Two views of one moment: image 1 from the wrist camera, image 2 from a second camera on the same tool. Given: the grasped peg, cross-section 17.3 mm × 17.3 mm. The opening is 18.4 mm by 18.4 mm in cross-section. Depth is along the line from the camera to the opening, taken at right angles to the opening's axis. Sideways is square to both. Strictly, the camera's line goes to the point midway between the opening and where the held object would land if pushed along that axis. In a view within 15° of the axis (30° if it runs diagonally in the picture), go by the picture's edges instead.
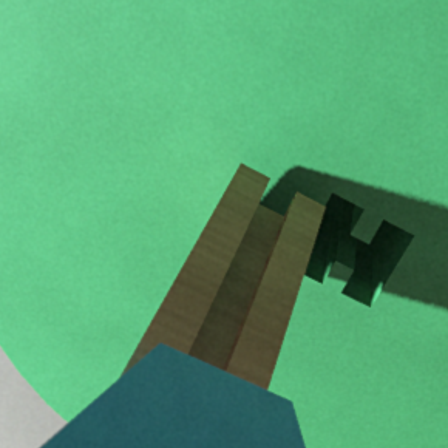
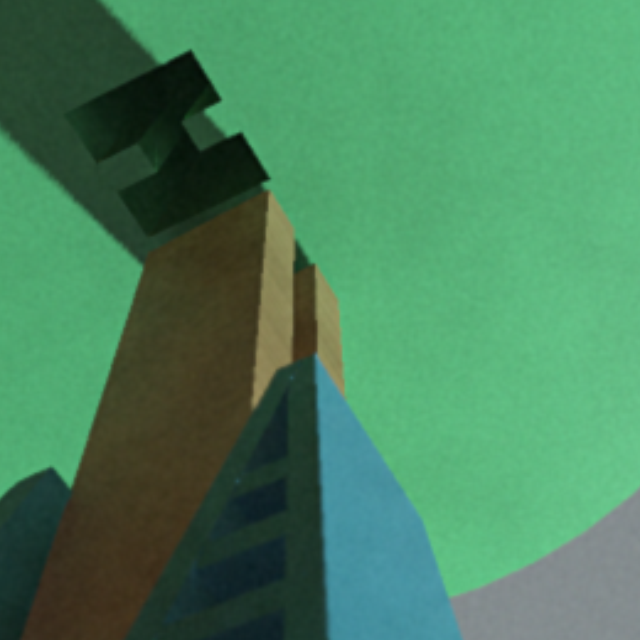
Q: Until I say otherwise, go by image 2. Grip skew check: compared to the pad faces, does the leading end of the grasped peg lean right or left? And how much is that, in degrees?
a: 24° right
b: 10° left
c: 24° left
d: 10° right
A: b
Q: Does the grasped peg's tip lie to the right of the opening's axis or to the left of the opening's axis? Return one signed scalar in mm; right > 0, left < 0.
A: 15.6
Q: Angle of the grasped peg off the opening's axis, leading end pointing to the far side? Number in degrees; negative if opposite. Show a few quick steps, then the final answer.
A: Leading end at (245, 273)
30 mm back along its center line: (233, 377)
If it were straight, that would be at (196, 393)
The difference has a component of 29.3 px to the near side
At about 8.03 px/mm, that's 29.3 / 8.03 = 3.6 mm
Its tail end leans asin(3.6 / 30) = 7° that way, so its leading end points to the far side
=> 7
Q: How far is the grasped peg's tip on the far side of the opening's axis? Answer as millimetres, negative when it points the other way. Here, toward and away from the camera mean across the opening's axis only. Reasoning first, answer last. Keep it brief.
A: Image 2: leading end at (245, 273), opening at (168, 147)
Image 1: leading end at (267, 218), opening at (352, 252)
Let g be the gap along the axis, d the offset away from image 2's camera, and s the offset to the right in image 2
s ≈ 15.6 mm
In image 2 it looks 7.9 mm out along the axis: 0.41 g + 0.91 d - 0.11 s = 7.9
In image 1 it looks -4.8 mm out along the axis: 0.39 g - 0.9 d + 0.17 s = -4.8
Solving: g = 2.6 mm, d = 9.4 mm
=> 9.4
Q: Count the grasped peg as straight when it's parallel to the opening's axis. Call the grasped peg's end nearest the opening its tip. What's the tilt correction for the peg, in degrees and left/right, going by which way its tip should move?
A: 5° right
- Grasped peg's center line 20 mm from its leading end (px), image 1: (243, 272)
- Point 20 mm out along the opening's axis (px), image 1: (347, 296)
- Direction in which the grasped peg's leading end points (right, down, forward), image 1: [0.09, -0.61, 0.79]
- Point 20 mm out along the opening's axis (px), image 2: (126, 207)
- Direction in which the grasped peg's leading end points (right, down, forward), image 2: [-0.17, -0.41, 0.90]
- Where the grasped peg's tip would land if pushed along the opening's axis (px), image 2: (249, 264)
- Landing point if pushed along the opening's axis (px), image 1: (269, 213)
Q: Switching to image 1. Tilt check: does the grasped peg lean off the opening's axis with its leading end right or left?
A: Right
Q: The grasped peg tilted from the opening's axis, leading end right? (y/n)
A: Yes
